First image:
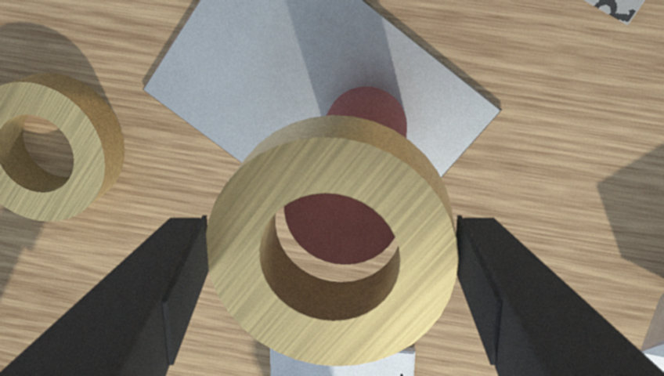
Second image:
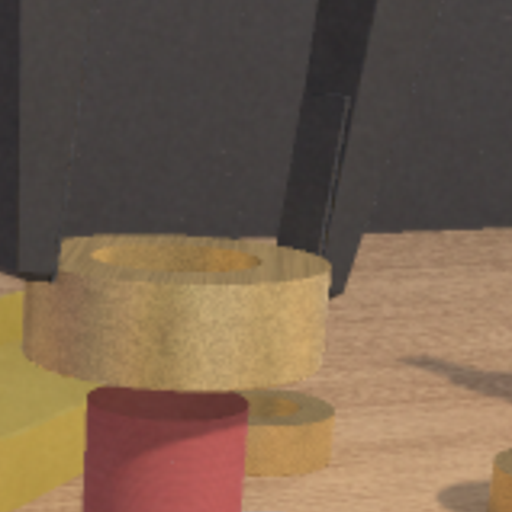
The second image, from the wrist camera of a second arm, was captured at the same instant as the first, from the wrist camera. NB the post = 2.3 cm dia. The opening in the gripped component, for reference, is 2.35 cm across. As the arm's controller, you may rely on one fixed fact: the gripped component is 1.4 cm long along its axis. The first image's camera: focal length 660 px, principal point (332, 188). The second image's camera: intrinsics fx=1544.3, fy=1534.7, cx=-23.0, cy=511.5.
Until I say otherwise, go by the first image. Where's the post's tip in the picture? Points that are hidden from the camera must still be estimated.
(342, 211)
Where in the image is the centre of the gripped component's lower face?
(338, 225)
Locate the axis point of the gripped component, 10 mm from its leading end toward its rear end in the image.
(331, 248)
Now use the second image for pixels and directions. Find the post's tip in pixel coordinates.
(167, 399)
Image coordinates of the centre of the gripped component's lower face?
(170, 355)
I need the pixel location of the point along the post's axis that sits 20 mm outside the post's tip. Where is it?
(175, 260)
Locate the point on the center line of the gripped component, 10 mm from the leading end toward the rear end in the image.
(174, 285)
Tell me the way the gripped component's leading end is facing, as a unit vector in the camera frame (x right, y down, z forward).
[-0.02, 0.95, 0.32]
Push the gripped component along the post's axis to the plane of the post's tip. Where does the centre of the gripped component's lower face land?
(167, 400)
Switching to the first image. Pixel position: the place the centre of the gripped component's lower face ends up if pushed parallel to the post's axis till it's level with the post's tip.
(341, 211)
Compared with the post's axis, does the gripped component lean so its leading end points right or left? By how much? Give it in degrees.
0 deg
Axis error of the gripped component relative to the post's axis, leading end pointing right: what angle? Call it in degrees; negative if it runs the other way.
0
